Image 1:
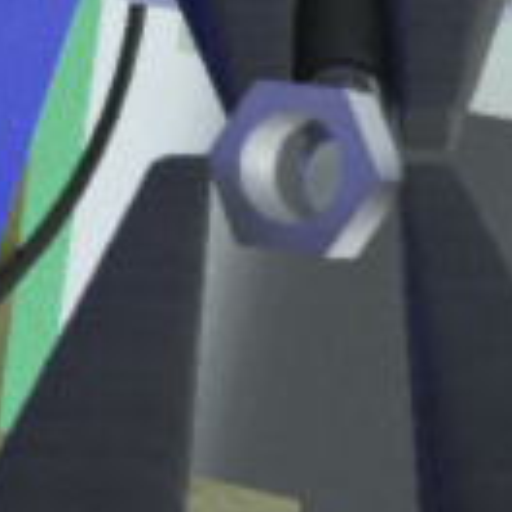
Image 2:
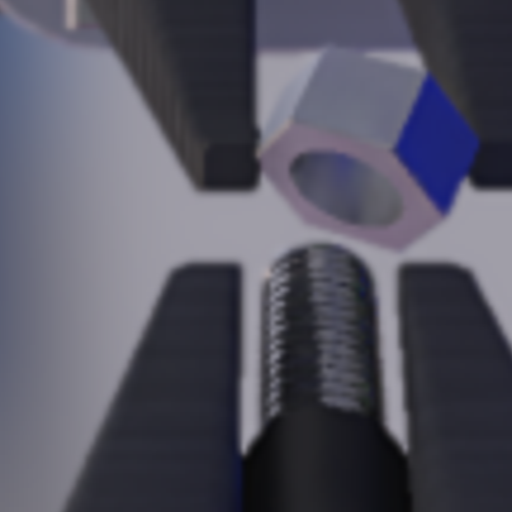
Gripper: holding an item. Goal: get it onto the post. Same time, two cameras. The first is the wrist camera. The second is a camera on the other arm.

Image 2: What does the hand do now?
Tilt the item's back end 23 deg left and 24 deg to the far side, pivoting on its leading end. Shift the item 2 mm left and 4 mm to the far side. Then slide it straight on.
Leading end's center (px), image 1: [322, 171]
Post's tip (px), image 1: [344, 181]
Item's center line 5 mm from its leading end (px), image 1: [299, 168]
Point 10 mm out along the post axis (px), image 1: [346, 232]
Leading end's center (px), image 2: [346, 189]
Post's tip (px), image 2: [318, 288]
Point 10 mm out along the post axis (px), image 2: [316, 205]
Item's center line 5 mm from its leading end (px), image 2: [371, 133]
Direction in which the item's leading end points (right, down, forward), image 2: [-0.38, 0.72, -0.58]
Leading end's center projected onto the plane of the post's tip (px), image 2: [349, 242]
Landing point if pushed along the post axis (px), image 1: [322, 140]

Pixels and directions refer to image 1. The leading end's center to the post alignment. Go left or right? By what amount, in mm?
Right, 2 mm

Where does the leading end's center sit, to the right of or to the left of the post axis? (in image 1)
Left
